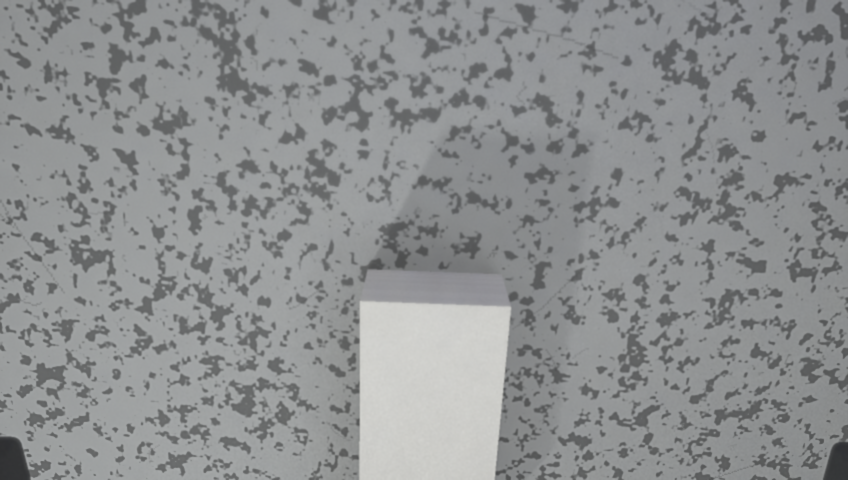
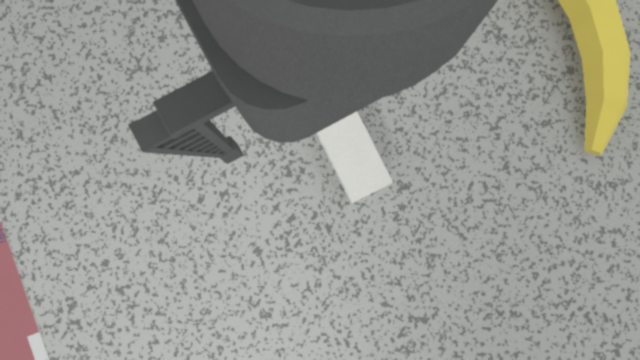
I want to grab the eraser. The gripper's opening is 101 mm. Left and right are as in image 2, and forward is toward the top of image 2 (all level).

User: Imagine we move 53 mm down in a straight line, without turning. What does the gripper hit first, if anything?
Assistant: The table
